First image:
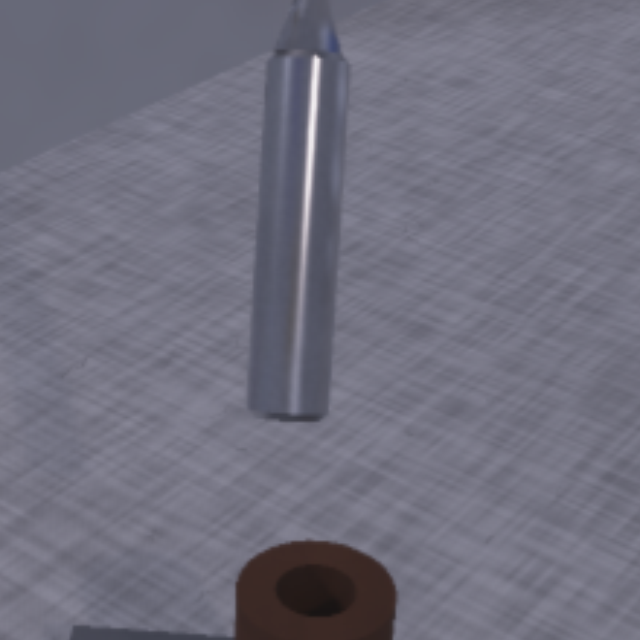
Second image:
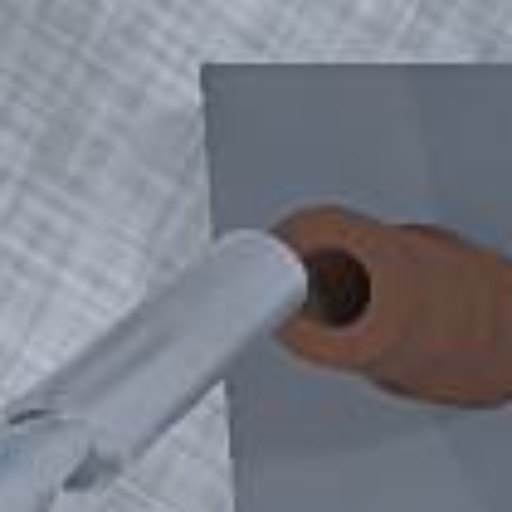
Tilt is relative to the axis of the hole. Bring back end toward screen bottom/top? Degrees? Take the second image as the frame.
Toward screen top, 29°
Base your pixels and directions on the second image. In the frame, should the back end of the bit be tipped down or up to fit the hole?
up
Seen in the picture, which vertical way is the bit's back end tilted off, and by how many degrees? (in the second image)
Down, 29°
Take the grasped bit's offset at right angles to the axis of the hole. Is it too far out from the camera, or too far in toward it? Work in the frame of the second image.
Too far in toward the camera, 4.2 mm.
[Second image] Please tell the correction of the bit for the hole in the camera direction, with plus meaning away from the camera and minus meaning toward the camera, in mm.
+4.2 mm
